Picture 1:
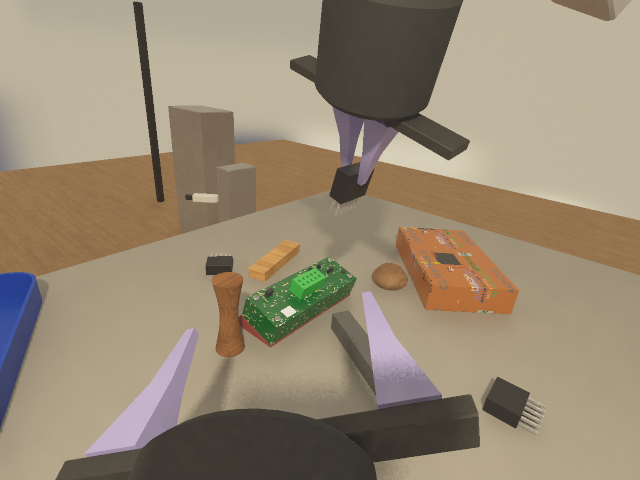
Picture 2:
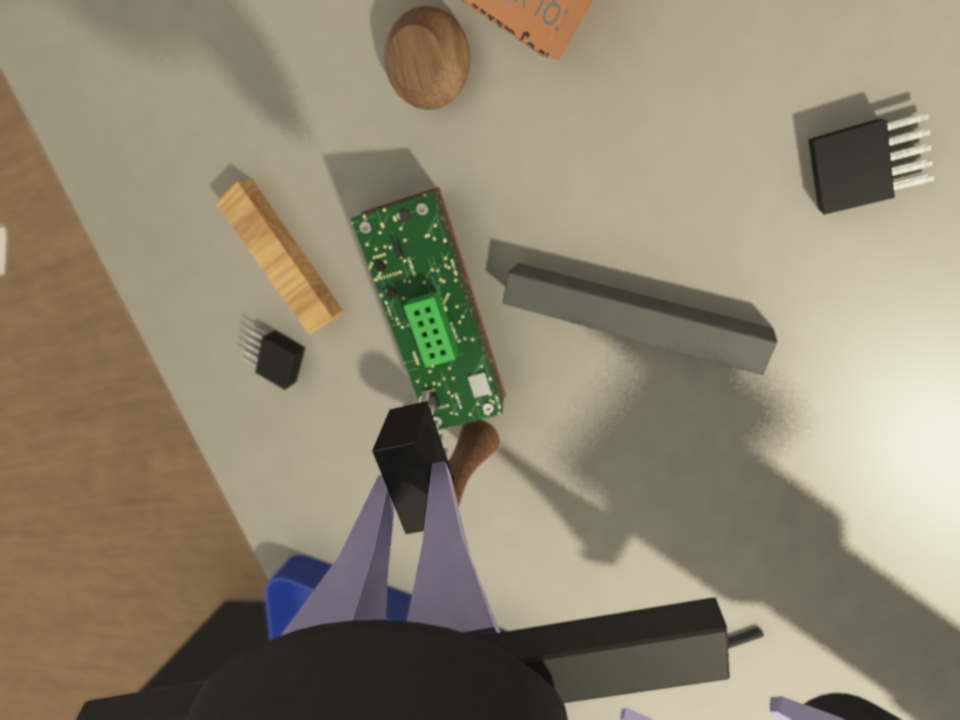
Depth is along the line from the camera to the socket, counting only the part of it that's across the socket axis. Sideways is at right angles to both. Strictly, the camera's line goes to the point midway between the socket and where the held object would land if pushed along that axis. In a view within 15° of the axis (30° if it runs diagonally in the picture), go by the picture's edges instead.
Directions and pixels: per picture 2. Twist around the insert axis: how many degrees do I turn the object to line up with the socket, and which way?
2°, counterclockwise

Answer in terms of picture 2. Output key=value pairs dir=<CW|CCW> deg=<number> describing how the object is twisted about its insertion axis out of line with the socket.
dir=CW deg=2

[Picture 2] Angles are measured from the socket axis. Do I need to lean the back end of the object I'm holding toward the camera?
Yes.

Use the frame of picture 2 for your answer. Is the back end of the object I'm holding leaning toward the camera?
No.

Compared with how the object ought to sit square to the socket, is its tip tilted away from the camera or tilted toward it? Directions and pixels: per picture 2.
Toward it

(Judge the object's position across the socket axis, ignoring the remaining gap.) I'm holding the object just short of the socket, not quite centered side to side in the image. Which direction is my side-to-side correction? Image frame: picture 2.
Leftward.

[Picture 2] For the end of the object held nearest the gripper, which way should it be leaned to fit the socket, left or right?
left

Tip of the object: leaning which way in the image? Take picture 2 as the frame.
Left

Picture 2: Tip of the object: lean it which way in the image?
Right
